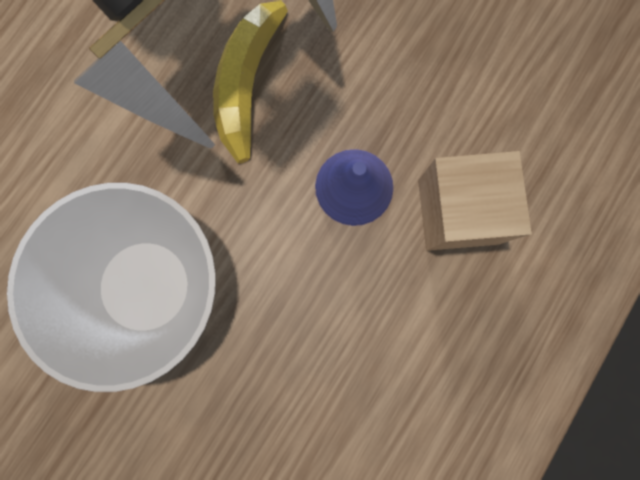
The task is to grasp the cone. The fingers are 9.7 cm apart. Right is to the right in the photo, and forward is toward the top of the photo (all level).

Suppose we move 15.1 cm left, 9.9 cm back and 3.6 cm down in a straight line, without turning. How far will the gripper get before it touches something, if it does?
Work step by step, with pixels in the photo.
Path of the gripper's tip: (274, 86) to (41, 261)
Height above the table: 6.9 cm to 3.3 cm
After 12.0 cm, a finger hits the bowl at (22, 252).
Answer: About 12.0 cm
